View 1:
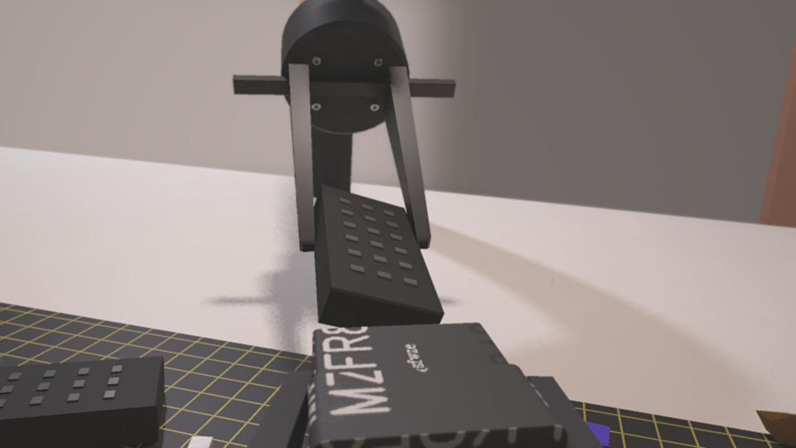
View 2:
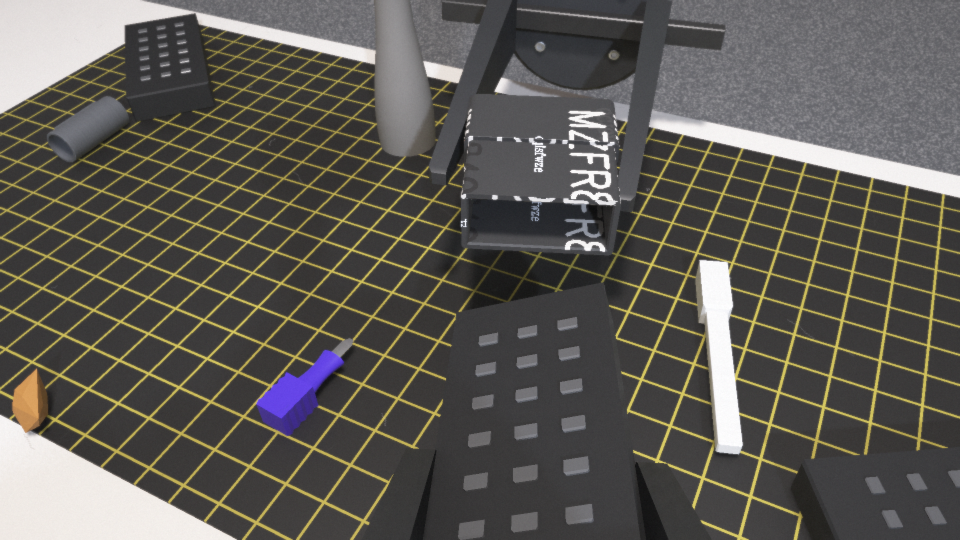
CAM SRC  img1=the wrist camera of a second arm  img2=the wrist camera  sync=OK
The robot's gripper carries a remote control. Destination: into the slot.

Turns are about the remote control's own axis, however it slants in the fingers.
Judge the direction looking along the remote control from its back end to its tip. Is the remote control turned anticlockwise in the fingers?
Yes
